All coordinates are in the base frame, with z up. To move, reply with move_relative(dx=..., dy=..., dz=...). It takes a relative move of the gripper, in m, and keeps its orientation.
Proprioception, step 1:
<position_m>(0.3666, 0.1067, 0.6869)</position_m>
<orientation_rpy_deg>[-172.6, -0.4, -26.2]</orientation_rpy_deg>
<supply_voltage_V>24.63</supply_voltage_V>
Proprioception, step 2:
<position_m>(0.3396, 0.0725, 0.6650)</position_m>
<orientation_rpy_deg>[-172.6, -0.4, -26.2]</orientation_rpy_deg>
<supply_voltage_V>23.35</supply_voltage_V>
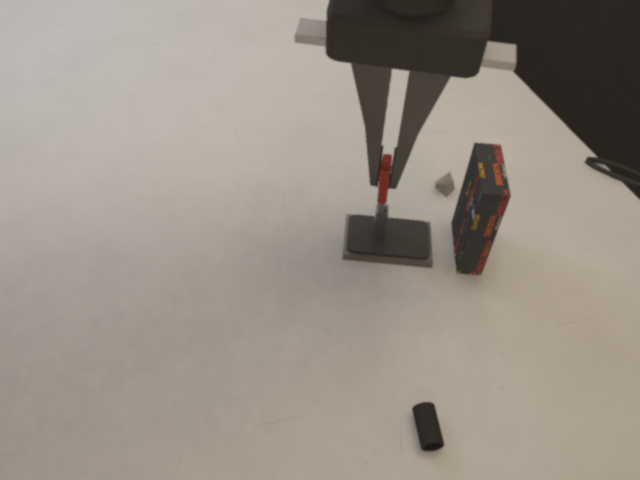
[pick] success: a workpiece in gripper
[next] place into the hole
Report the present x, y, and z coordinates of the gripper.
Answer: (0.3396, 0.0725, 0.6650)
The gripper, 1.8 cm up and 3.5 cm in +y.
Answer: move_relative(dx=0.0000, dy=0.0350, dz=0.0180)
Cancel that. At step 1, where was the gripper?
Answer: (0.3666, 0.1067, 0.6869)
